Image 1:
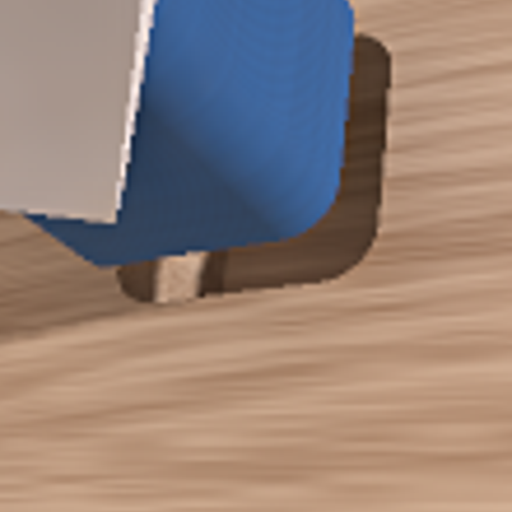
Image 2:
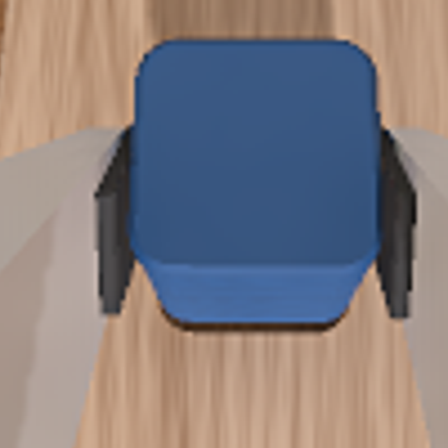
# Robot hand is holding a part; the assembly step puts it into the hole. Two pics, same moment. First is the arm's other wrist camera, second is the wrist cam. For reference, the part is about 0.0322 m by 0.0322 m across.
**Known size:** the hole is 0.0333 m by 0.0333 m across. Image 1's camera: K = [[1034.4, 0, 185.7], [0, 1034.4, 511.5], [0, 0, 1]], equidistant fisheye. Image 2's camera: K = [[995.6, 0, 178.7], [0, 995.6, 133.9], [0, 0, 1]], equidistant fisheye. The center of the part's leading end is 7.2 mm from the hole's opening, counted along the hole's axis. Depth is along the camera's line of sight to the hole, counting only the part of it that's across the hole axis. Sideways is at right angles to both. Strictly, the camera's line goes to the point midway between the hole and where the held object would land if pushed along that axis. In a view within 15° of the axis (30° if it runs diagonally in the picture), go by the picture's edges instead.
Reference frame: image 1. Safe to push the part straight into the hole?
Yes. It's lined up and straight, so push it straight in.
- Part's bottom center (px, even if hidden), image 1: (217, 129)
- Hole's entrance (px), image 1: (250, 164)
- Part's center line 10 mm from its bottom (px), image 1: (167, 79)
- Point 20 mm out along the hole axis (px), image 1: (153, 64)
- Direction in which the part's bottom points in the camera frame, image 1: [0.53, 0.26, 0.81]
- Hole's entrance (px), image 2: (254, 238)
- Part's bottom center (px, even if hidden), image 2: (255, 227)
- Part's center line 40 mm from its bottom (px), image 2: (256, 153)
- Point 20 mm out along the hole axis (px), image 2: (255, 209)
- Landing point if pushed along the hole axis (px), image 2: (255, 237)
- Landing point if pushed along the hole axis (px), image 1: (249, 163)
